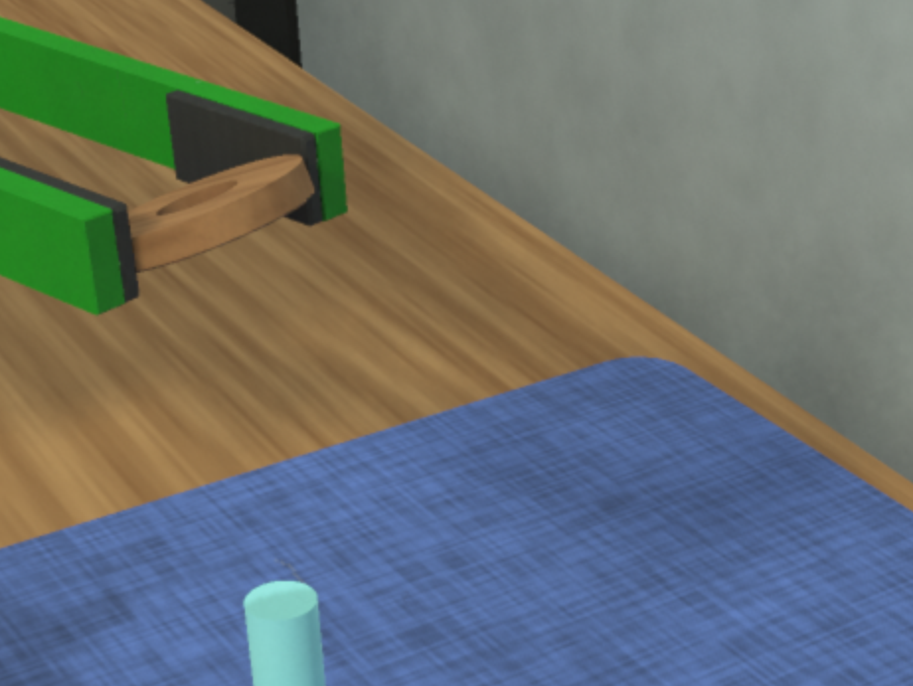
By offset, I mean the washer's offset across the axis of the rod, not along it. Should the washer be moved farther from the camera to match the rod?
No

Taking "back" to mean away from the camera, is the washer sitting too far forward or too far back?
too far back

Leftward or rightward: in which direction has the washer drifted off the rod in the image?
Leftward

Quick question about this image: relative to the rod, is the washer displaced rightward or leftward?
It's displaced leftward.

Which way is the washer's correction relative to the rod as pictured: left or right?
Right

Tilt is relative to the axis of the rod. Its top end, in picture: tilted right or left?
left

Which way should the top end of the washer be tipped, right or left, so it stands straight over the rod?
It should be tipped right.

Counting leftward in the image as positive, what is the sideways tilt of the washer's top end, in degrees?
17°

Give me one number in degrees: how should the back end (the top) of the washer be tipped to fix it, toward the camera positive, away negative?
+13°
